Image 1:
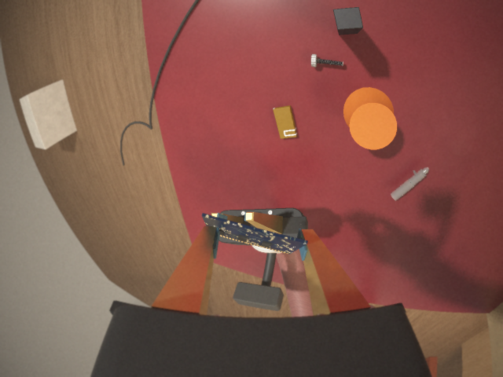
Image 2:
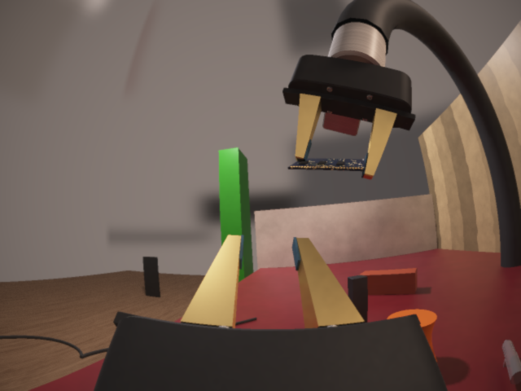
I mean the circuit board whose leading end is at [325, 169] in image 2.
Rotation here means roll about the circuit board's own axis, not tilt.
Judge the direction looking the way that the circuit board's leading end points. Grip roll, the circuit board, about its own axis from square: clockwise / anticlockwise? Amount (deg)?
clockwise, 13°
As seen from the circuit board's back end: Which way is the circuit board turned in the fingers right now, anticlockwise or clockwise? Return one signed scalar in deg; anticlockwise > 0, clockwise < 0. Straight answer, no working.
-13
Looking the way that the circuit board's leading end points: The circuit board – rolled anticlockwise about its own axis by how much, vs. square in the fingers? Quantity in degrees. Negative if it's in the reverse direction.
-13
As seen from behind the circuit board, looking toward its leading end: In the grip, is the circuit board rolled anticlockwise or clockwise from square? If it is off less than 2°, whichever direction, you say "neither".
clockwise
